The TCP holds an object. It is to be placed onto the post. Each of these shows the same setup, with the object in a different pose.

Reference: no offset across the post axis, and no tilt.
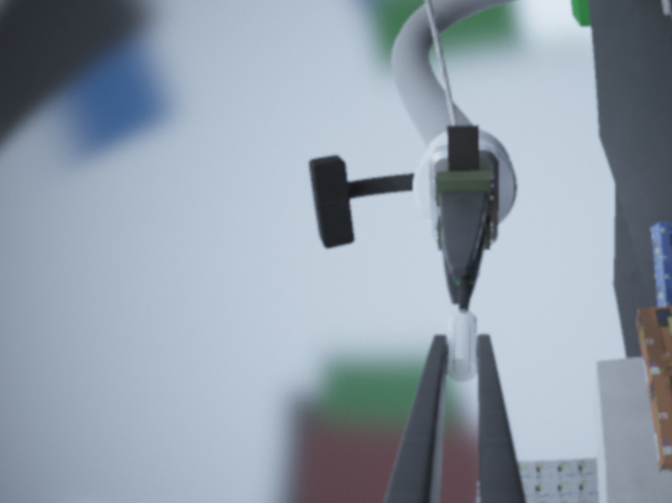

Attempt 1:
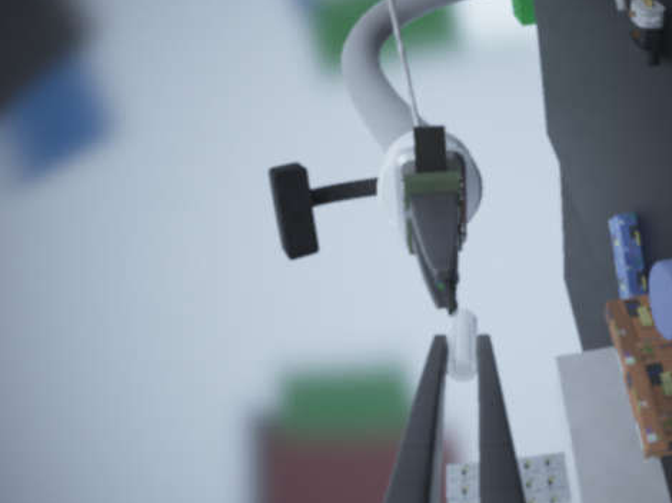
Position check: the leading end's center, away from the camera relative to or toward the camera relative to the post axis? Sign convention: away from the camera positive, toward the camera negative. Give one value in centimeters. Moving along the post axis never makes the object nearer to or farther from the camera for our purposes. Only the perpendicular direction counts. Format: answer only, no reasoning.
+0.2

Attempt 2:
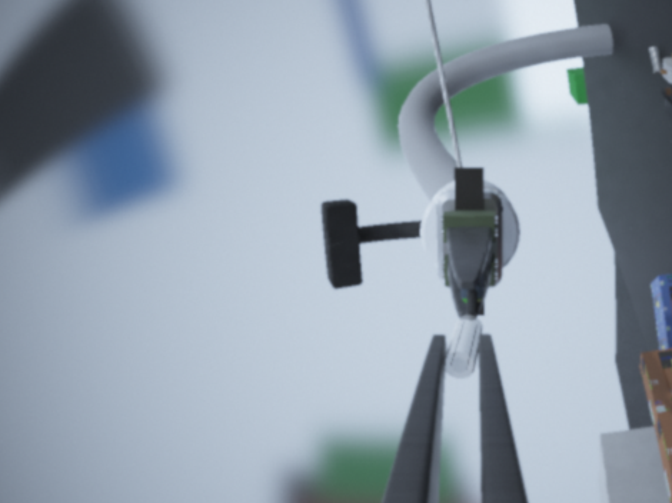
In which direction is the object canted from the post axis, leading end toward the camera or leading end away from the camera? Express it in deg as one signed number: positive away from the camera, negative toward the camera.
-1.3
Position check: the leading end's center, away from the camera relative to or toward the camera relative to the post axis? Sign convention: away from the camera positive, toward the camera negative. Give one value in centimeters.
-0.1

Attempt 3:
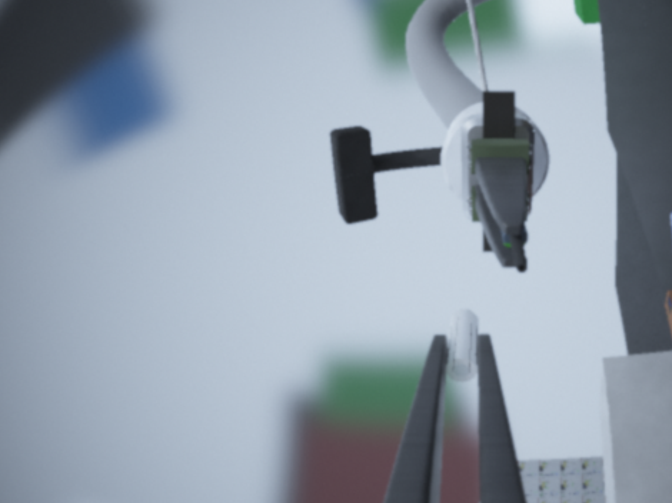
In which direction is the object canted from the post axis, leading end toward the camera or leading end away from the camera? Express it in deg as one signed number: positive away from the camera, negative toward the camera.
-0.1
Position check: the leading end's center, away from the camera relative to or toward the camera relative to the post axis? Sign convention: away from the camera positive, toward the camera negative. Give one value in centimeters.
+2.0

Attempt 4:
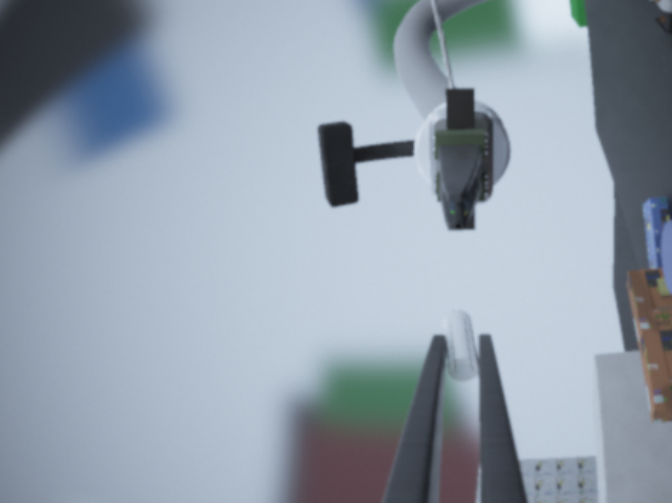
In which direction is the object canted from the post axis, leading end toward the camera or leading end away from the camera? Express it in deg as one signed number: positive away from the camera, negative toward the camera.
+0.9
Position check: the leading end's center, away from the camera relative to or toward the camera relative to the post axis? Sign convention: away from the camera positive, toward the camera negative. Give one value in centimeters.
+2.1
